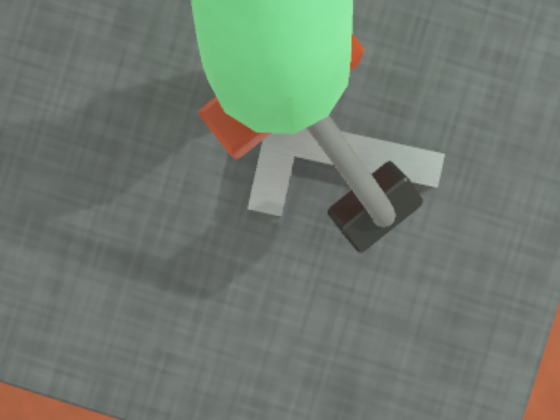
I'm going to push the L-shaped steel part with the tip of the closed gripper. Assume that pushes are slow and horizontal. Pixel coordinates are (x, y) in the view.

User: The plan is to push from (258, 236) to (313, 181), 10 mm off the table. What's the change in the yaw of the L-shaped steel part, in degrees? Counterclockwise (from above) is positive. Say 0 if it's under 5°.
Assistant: 0
